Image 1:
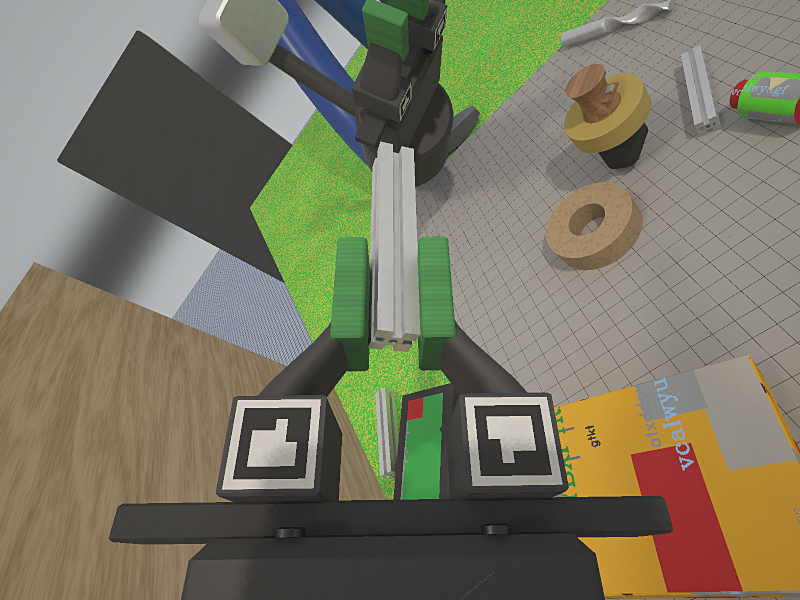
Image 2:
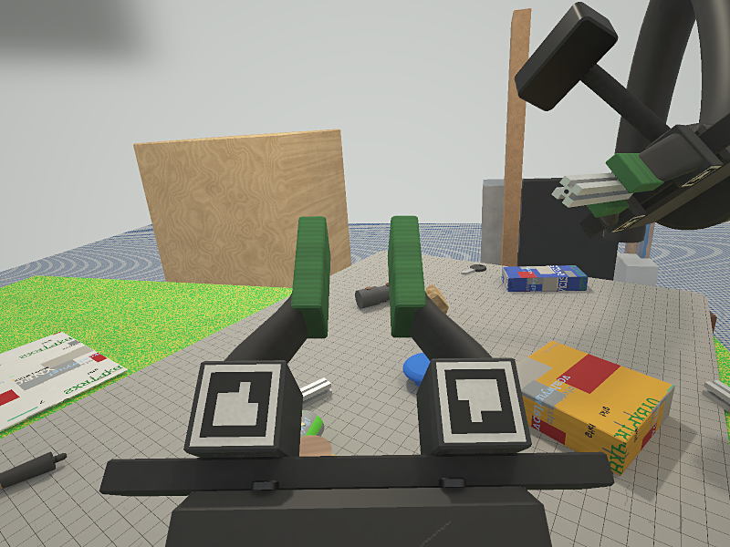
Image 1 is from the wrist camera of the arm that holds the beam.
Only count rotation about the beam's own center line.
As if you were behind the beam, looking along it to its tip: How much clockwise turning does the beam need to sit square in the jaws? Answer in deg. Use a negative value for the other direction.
-16
